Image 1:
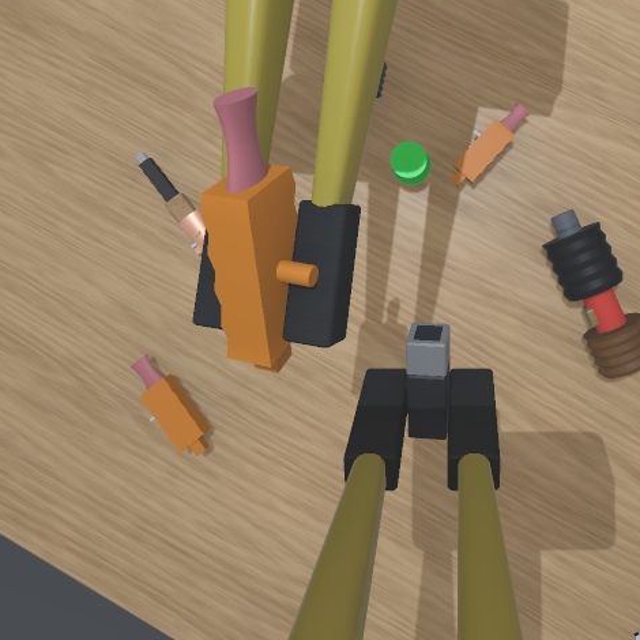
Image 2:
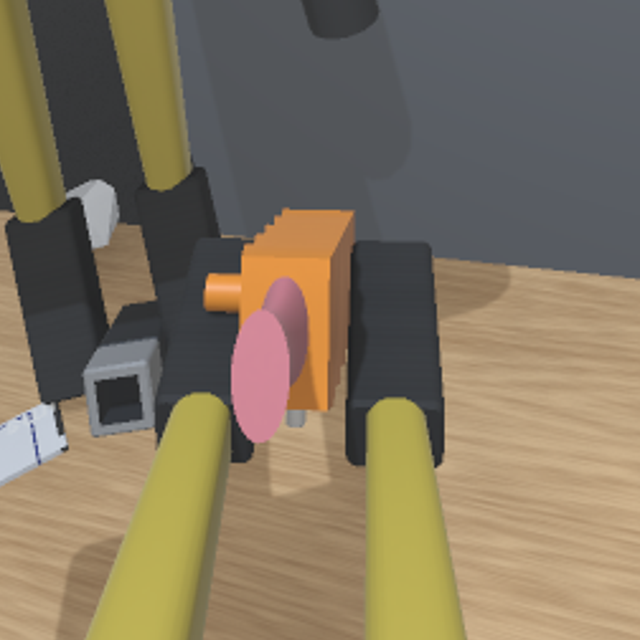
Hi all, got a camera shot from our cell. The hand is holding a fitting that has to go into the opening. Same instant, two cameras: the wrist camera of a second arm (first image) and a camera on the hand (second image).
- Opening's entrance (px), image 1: (428, 332)
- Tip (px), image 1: (273, 361)
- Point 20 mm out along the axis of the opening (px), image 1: (427, 246)
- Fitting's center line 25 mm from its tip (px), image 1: (258, 253)
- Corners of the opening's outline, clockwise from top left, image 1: (417, 325), (443, 326), (440, 341), (413, 339)
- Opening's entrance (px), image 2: (119, 400)
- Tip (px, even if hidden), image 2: (322, 261)
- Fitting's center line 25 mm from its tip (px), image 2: (301, 300)
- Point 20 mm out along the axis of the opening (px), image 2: (78, 484)
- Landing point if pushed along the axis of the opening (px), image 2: (322, 259)
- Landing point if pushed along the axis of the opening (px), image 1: (274, 364)
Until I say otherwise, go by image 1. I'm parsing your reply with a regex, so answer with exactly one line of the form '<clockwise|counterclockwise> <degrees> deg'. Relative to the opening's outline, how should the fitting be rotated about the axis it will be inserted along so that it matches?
counterclockwise 9 deg
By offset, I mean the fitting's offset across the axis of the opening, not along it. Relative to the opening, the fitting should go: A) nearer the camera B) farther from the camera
B
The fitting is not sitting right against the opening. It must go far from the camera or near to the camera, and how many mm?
Far from the camera, by 4.6 mm.
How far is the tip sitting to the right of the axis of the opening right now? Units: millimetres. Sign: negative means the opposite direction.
-31.2
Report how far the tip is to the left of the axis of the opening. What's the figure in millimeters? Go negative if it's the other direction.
31.2
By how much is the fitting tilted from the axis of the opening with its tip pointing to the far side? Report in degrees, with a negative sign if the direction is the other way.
9
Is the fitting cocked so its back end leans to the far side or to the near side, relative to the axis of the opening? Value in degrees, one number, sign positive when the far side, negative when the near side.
-9
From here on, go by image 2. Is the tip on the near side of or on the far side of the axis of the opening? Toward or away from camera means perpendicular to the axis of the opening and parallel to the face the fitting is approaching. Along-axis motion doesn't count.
Near side
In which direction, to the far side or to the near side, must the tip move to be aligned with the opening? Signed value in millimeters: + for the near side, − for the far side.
-24.9
